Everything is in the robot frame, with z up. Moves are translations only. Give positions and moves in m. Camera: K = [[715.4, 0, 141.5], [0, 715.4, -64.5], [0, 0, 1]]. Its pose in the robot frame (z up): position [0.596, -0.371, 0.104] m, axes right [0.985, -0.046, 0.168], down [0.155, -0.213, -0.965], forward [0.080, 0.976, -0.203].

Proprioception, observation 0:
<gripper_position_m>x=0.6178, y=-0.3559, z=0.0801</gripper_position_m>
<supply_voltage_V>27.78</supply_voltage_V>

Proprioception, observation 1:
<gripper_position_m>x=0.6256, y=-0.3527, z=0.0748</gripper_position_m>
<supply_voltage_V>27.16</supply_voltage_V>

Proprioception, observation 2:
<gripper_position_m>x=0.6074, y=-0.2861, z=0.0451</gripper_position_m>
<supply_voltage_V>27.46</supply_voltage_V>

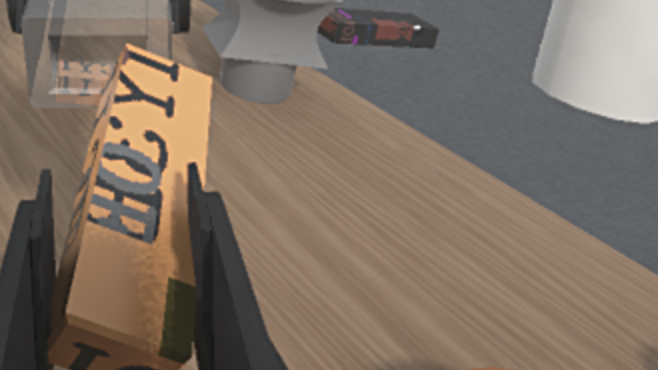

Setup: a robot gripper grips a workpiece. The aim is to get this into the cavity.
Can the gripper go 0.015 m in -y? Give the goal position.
x=0.6074, y=-0.3011, z=0.0451
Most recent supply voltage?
27.46 V
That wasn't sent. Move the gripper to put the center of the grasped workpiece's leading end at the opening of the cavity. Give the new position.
x=0.5974, y=-0.2816, z=0.0442
